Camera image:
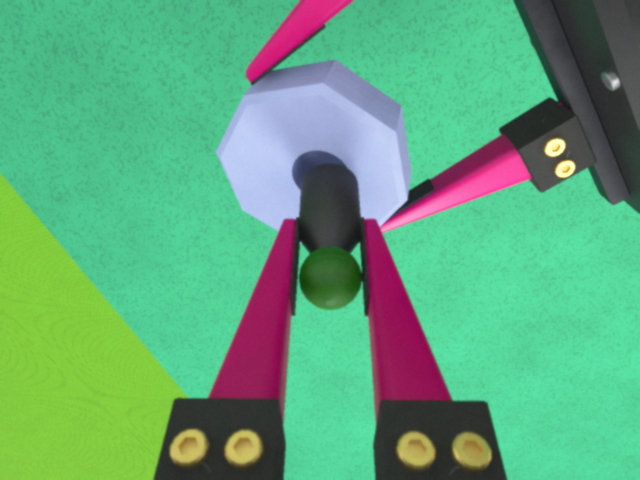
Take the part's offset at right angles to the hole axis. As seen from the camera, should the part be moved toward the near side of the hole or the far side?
near
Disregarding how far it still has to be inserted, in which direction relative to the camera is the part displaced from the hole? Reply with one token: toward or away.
away
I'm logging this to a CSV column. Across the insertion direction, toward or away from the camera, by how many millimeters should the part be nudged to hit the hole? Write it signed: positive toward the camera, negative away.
0.6
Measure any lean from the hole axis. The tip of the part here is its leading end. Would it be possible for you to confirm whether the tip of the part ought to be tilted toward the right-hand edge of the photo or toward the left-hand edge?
It ought to be tilted toward the right-hand edge.
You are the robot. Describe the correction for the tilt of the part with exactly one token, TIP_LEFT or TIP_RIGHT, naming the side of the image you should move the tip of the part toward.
TIP_RIGHT
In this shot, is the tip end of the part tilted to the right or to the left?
It's tilted to the left.
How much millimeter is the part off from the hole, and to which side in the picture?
3.2 mm to the right
